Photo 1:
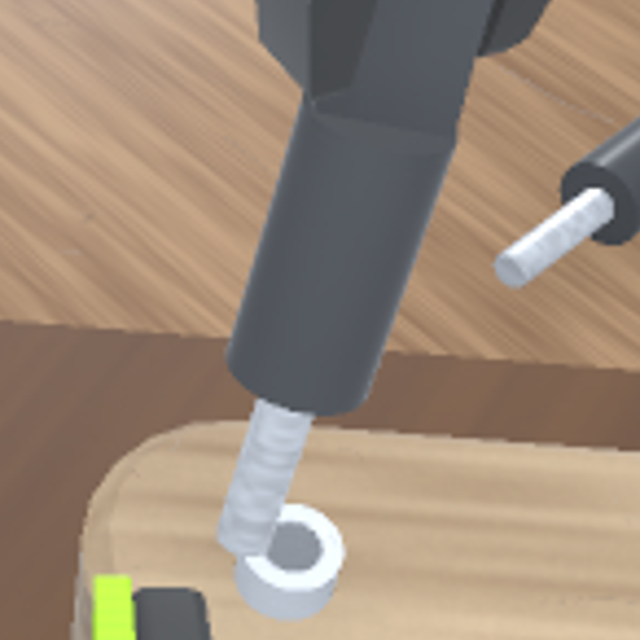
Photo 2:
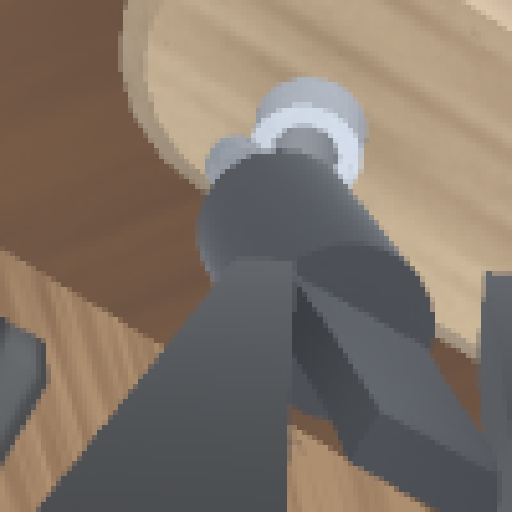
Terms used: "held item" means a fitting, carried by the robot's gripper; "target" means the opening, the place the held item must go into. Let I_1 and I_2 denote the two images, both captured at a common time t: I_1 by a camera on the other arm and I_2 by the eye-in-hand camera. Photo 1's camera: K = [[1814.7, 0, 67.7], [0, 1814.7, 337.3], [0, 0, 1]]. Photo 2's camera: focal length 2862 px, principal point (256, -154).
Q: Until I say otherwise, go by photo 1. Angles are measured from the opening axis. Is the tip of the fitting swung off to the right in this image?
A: No.
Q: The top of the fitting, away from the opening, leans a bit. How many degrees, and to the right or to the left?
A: 3.9° to the right
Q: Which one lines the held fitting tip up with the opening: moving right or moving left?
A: Right
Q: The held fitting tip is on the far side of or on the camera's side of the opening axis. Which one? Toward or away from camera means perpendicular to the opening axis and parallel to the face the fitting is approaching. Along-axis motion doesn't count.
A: Camera's side
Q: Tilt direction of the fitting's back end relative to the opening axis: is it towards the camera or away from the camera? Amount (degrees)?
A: Away, 19.8 deg
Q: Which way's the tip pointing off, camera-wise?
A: Toward the camera.
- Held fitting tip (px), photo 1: (242, 540)
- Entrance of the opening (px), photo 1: (292, 546)
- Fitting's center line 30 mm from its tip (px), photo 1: (368, 153)
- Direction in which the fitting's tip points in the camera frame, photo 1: [-0.20, 0.82, 0.53]
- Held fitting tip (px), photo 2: (234, 164)
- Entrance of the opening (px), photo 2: (304, 156)
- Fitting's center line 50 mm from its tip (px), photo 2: (427, 455)
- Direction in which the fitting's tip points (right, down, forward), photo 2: [-0.18, -0.16, 0.97]
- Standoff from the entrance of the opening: 3 mm
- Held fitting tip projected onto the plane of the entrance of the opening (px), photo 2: (239, 144)
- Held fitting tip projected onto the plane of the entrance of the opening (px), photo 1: (237, 562)
